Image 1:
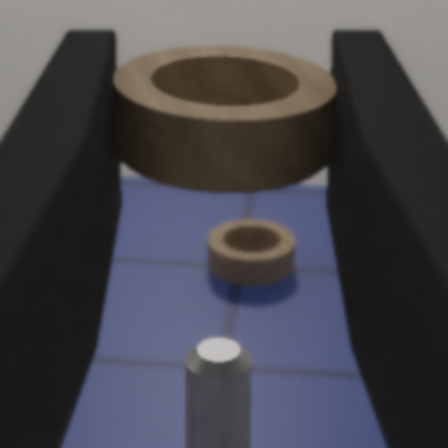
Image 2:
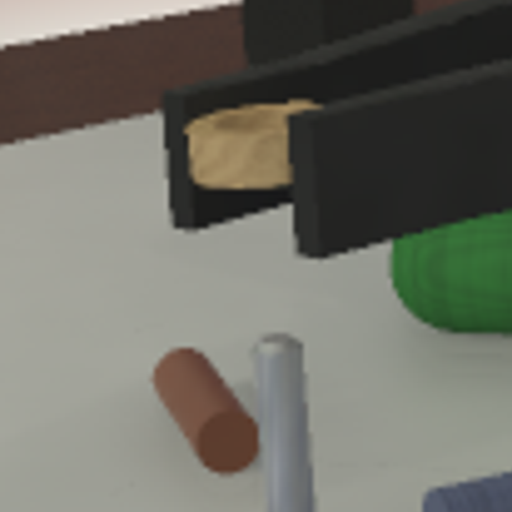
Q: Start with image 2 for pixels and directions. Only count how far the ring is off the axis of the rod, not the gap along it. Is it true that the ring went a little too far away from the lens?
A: Yes
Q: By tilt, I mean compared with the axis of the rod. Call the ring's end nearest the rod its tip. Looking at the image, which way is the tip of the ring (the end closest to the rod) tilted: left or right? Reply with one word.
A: right
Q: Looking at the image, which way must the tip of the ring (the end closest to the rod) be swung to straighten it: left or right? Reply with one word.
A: left
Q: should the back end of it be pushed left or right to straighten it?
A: right
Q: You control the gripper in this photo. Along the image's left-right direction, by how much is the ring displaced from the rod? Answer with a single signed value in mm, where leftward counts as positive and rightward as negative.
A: -1.1 mm
